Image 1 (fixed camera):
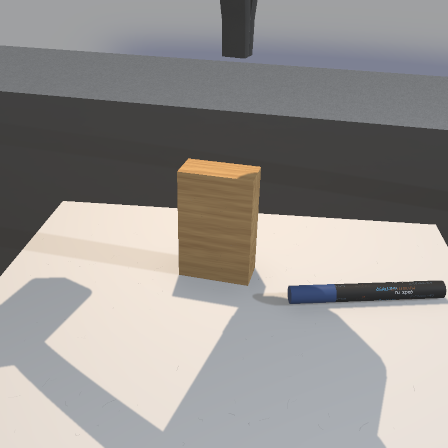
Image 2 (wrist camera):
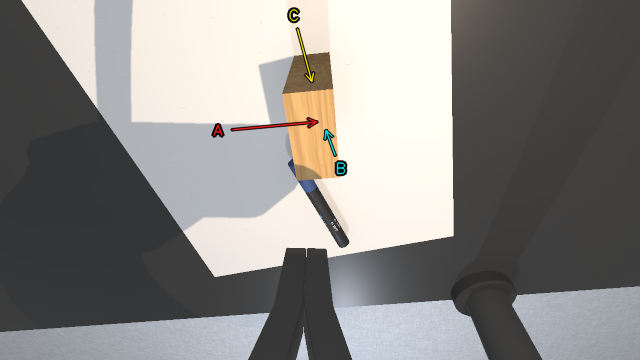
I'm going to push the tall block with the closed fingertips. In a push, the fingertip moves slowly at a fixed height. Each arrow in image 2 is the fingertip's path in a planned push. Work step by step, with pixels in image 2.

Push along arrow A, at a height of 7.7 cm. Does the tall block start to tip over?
Center of mass: (314, 110)
Path: (232, 129) to (316, 122)
The push is 7.7 cm up, and the edge of the base is 1.6 cm past the center of mass.
Tipping takes table friction over about 0.2, and most tables have more.
Answer: Yes.
